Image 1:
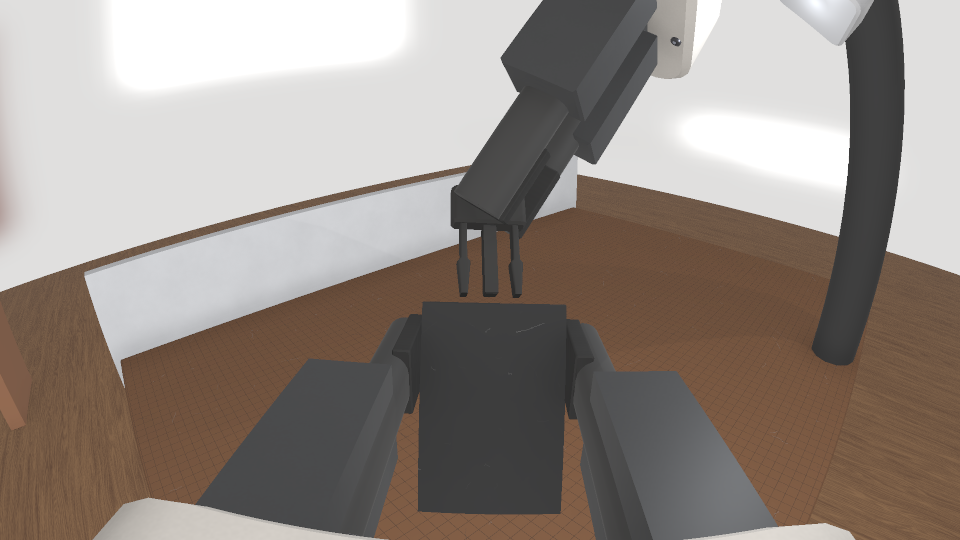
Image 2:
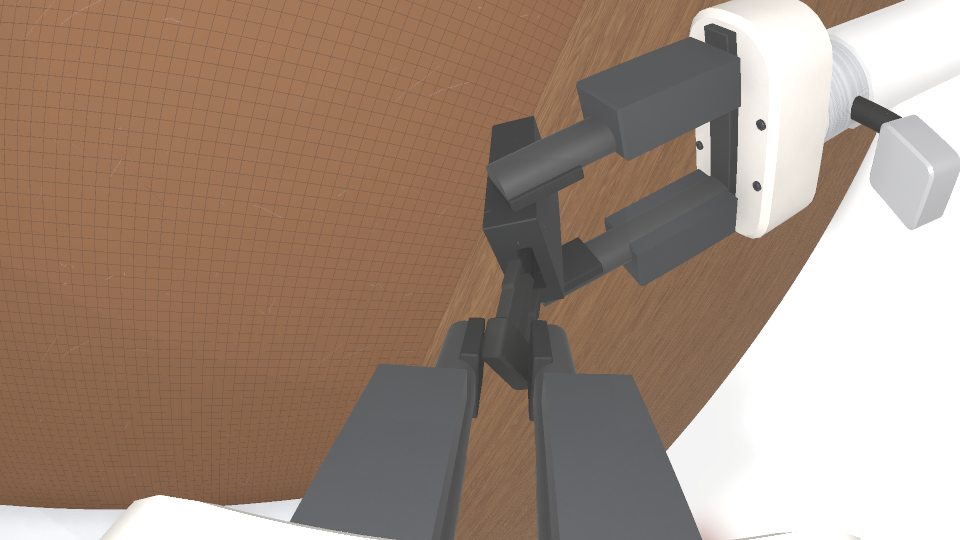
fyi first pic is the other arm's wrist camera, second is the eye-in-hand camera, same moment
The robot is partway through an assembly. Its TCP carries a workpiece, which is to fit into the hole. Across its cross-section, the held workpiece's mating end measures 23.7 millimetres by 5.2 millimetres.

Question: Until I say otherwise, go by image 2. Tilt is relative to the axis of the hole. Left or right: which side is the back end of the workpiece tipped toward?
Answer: Left
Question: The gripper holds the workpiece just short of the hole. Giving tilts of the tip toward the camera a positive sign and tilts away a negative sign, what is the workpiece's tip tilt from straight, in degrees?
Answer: +5.2°
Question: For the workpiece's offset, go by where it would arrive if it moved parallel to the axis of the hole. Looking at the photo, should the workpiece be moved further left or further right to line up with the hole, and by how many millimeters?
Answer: Further right, 2.4 mm
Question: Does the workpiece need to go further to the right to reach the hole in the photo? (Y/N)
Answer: Y
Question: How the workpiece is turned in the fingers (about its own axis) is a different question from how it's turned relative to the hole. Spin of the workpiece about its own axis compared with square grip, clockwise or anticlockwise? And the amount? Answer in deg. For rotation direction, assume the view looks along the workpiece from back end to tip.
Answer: 27.6° anticlockwise
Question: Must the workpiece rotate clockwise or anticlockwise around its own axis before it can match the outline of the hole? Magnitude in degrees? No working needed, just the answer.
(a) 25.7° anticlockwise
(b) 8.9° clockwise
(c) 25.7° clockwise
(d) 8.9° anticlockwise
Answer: b
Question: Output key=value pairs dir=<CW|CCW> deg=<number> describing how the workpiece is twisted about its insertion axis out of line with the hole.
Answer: dir=CCW deg=8.9
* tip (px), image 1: [490, 295]
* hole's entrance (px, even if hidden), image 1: [488, 305]
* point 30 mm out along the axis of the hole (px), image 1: [490, 221]
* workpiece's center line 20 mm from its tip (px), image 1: [489, 242]
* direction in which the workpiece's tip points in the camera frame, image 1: [0.02, 0.94, -0.33]
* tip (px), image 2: [525, 276]
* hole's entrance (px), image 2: [532, 269]
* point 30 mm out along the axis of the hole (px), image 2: [531, 333]
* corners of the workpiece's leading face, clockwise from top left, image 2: [507, 260], [520, 258], [542, 291], [531, 292]
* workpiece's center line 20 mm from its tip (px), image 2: [517, 321]
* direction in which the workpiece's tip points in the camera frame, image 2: [0.21, -0.80, 0.56]
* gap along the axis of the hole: 3.8 mm
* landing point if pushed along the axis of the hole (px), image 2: [525, 269]
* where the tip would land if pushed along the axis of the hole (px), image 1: [490, 306]
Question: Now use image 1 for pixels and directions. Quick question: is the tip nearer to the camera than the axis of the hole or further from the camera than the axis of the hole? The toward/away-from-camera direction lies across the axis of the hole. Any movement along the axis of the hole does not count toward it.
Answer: further
